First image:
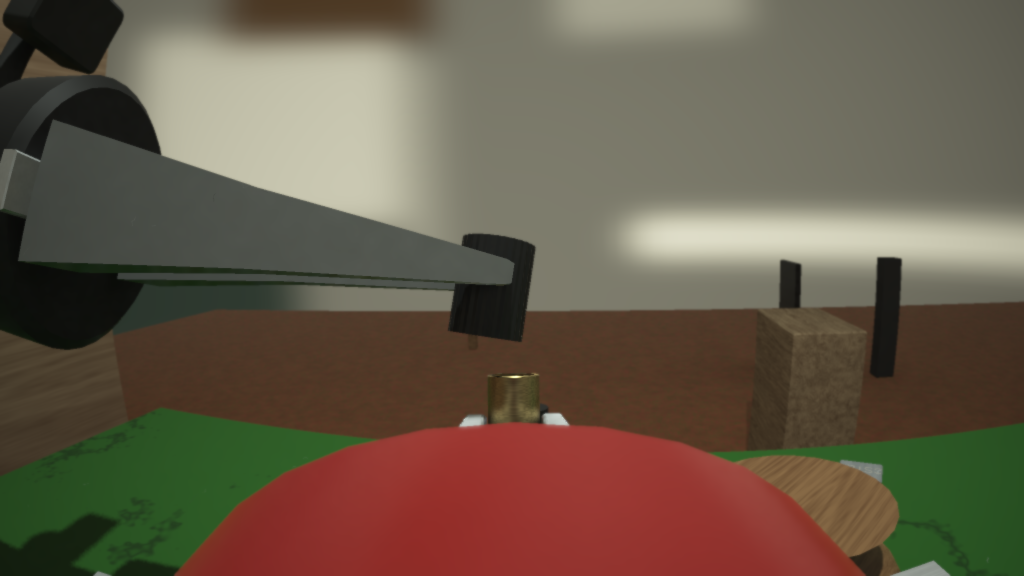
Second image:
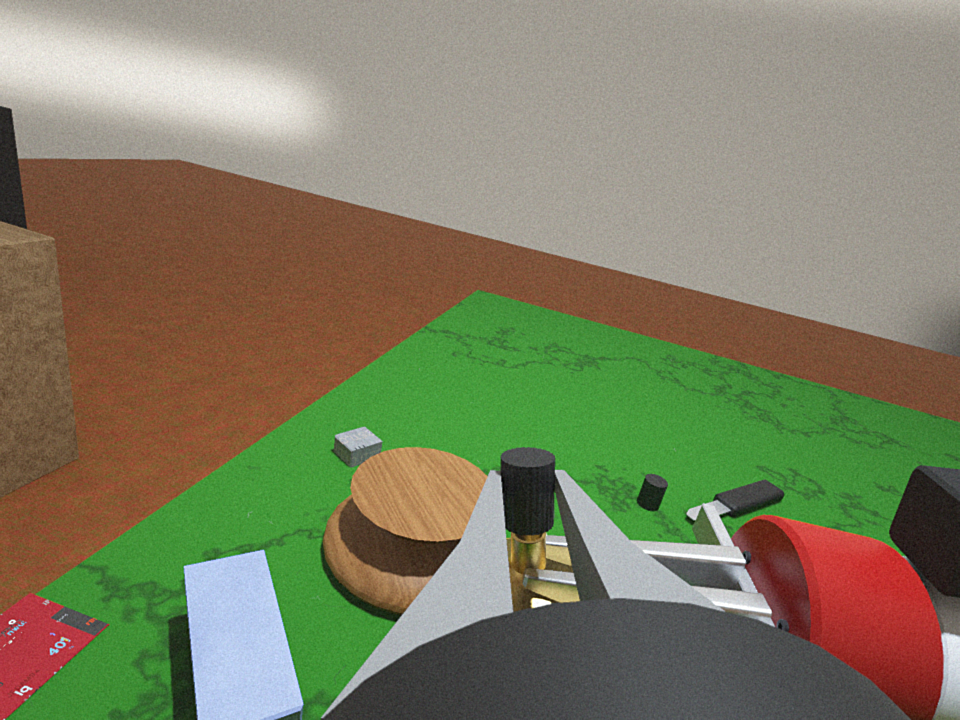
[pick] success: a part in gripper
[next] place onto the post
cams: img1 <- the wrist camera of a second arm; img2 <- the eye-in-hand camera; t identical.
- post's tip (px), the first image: (513, 374)
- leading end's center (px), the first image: (484, 336)
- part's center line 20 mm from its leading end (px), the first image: (496, 257)
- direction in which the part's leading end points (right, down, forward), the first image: [-0.15, 0.98, -0.09]
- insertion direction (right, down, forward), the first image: [0.01, 0.99, -0.10]
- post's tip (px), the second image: (528, 531)
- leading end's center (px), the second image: (527, 522)
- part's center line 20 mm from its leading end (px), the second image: (527, 467)
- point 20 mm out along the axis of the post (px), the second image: (528, 484)
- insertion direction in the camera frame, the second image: [0.03, 0.94, 0.35]
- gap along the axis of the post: 9.5 mm
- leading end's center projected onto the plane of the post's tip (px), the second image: (527, 544)
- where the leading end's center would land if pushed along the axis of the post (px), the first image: (485, 374)
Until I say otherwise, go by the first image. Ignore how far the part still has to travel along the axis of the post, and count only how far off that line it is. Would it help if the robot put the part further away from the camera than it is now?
No
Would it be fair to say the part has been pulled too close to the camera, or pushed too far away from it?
pushed
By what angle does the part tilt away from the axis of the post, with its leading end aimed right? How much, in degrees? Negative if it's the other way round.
-9.3
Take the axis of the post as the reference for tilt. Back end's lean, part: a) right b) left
a
